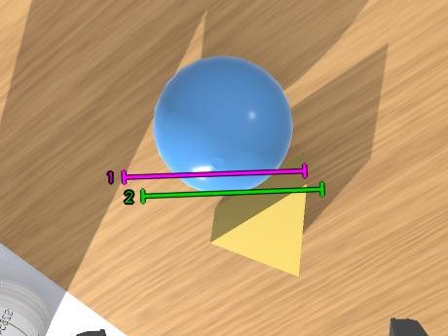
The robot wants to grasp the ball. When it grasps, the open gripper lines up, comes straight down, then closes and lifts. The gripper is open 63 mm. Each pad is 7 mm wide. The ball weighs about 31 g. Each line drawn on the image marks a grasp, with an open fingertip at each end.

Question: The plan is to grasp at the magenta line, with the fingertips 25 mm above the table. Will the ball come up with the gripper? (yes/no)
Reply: no
